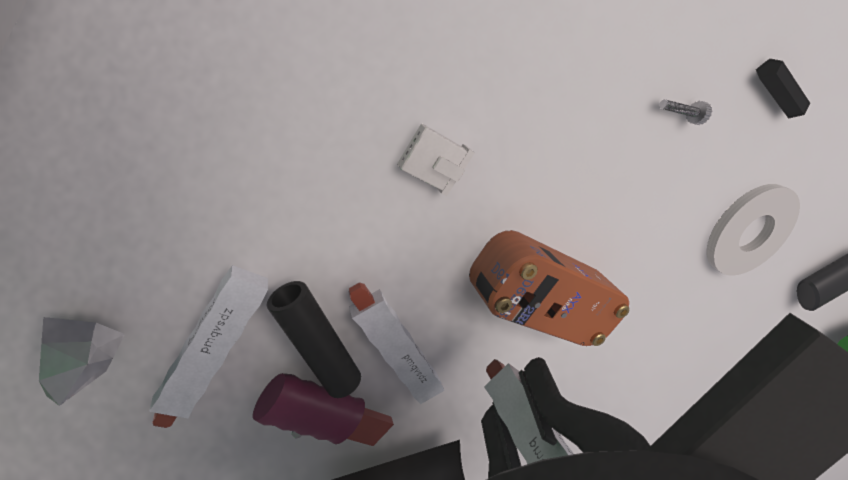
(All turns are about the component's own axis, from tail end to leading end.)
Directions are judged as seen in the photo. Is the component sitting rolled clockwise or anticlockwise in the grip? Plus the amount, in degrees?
10 degrees clockwise
